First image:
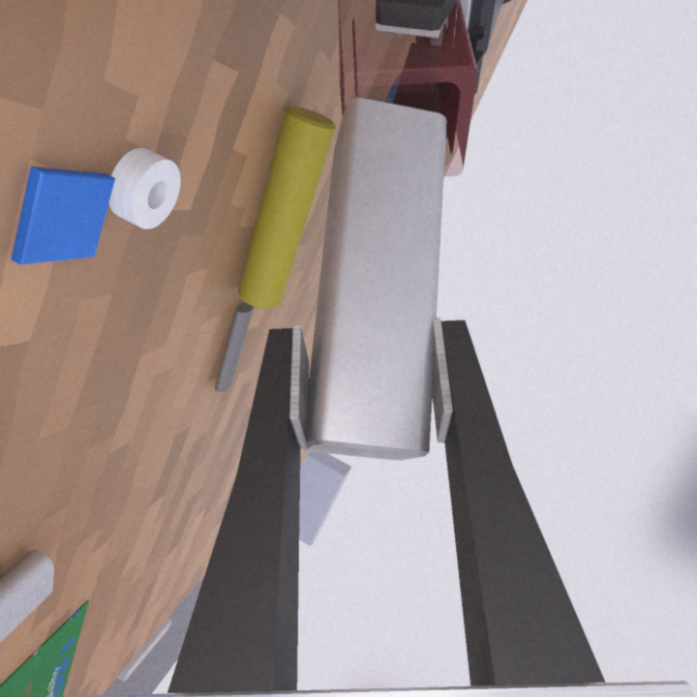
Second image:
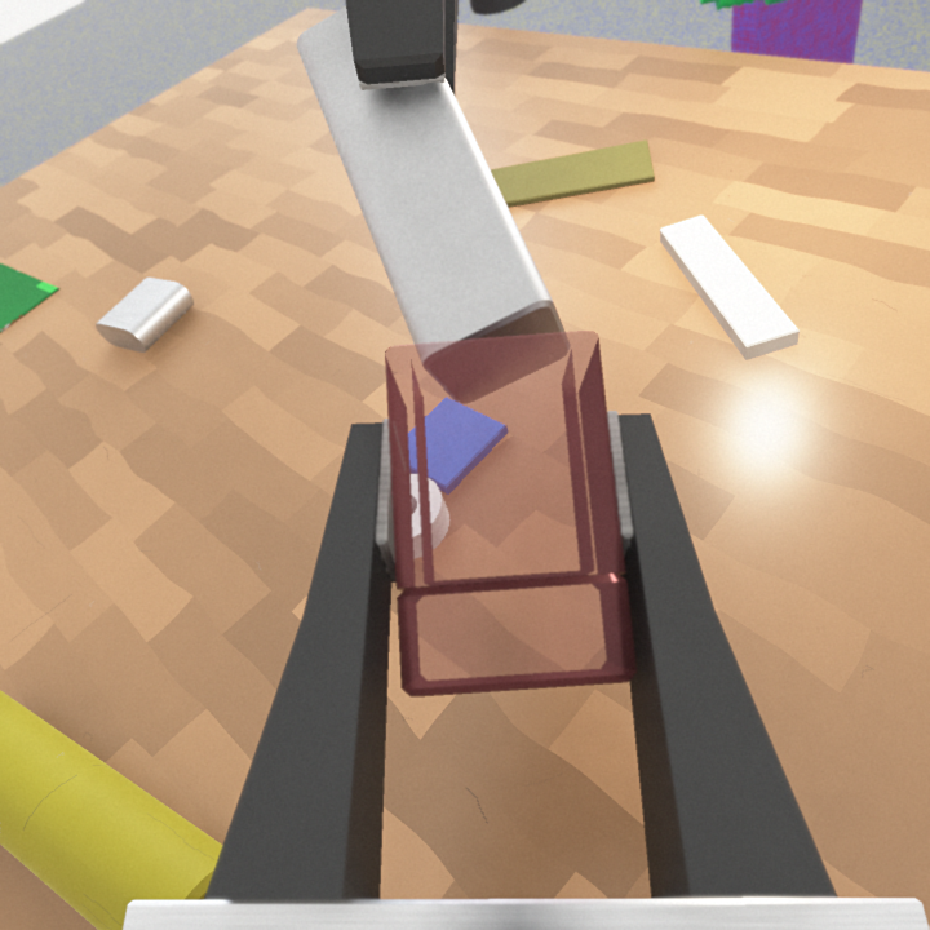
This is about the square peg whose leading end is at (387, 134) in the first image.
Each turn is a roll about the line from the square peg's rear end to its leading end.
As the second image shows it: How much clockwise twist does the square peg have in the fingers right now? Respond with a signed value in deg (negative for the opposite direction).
-13
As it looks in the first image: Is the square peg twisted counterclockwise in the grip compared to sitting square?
No
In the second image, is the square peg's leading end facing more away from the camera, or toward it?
Toward
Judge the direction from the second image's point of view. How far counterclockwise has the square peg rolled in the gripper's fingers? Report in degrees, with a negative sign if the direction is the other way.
13
